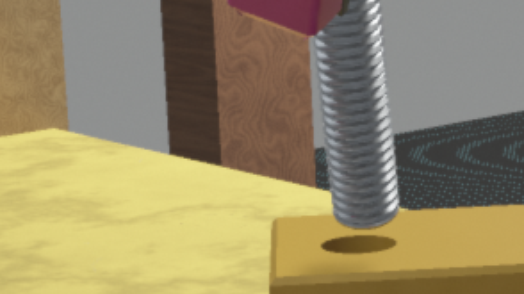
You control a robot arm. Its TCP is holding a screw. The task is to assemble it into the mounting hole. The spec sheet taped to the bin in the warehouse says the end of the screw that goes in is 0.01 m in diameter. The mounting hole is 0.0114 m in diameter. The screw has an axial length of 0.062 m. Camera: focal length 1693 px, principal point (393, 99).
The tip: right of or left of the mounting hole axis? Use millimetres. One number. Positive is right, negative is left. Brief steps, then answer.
Tip at (366, 212), mounting hole at (358, 244)
Gap along the axis ≈ 6.0 mm
Pushed straight in, it lands at (368, 252)
Its miss has a component of 8.9 px right
Scale that way ≈ 6.79 px/mm
Offset = 8.9 / 6.79 = 1.3 mm
Final answer: 1.3
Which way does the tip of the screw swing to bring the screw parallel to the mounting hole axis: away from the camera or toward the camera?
Toward
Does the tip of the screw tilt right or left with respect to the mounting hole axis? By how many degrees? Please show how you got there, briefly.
Tip at (366, 212)
30 mm back along its center line: (347, 31)
If it were straight, that would be at (357, 6)
The difference has a component of 10.9 px left
At about 7.17 px/mm, that's 10.9 / 7.17 = 1.5 mm
Its upper end leans asin(1.5 / 30) = 3° that way, so its tip points right
Final answer: 3° right
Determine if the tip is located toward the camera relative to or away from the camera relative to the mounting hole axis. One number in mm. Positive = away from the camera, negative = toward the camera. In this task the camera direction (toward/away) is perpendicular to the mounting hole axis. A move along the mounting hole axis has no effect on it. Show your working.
Tip at (366, 212), mounting hole at (358, 244)
Gap along the axis ≈ 6.0 mm
Pushed straight in, it lands at (368, 252)
Its miss has a component of 8.2 px toward the camera
Scale that way ≈ 1.64 px/mm
Offset = 8.2 / 1.64 = 5.0 mm
Final answer: -5.0
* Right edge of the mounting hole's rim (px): (396, 242)
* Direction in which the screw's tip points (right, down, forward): [0.08, 0.86, 0.51]
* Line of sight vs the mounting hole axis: 76°
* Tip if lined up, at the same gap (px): (357, 205)
